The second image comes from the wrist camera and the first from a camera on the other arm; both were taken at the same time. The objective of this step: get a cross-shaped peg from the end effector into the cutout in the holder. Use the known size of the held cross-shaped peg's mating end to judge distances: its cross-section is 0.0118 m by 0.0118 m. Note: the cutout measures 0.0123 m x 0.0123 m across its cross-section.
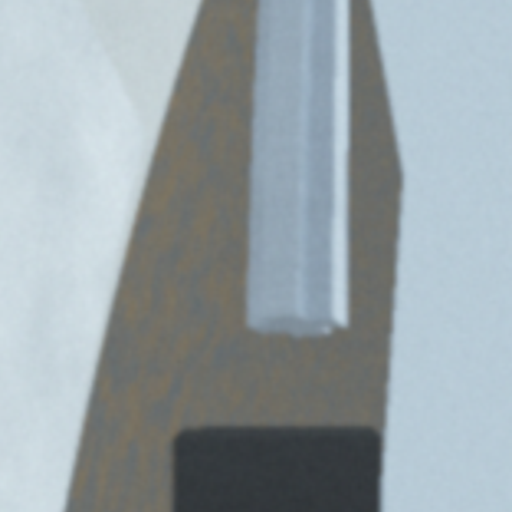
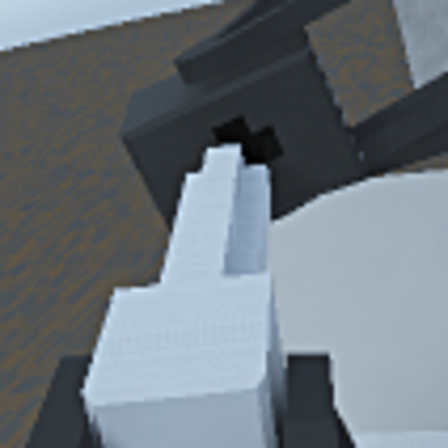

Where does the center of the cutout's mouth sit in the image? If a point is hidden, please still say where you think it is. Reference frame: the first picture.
[290, 433]
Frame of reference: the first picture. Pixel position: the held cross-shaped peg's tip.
[296, 325]
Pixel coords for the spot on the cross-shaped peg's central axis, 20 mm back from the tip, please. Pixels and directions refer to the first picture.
[299, 181]
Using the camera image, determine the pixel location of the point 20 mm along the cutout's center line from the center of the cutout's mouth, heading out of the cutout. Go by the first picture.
[291, 276]
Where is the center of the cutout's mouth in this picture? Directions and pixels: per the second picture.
[243, 155]
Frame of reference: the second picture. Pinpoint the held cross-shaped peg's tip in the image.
[229, 184]
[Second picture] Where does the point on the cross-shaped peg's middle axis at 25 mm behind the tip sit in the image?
[219, 246]
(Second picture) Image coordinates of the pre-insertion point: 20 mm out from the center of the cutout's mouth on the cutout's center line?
[245, 193]
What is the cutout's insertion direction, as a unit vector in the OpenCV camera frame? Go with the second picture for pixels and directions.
[-0.07, -0.45, 0.89]
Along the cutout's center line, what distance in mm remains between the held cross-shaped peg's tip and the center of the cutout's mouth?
14 mm
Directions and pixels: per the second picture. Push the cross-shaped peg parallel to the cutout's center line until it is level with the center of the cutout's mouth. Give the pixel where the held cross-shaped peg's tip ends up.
[228, 158]
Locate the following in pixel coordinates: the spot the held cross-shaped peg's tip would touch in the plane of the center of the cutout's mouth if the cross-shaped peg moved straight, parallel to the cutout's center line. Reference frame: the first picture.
[296, 434]
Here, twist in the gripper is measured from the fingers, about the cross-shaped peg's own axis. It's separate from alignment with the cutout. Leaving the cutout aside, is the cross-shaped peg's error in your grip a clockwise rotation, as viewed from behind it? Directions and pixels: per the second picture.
No
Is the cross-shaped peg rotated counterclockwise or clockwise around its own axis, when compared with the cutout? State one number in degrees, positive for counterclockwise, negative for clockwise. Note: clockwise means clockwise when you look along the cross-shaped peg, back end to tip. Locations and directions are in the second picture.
-18
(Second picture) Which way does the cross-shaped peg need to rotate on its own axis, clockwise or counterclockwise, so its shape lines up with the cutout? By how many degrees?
18 degrees counterclockwise
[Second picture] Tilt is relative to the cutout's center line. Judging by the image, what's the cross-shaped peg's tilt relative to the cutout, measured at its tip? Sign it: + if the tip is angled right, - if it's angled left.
3°
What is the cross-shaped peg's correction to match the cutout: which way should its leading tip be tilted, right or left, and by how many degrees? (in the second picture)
Left, 3 degrees
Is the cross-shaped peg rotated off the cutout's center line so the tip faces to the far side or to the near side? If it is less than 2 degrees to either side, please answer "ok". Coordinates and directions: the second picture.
ok
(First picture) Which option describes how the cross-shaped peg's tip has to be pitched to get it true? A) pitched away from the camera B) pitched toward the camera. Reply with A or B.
A
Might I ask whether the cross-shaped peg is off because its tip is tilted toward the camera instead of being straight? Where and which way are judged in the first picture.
Yes
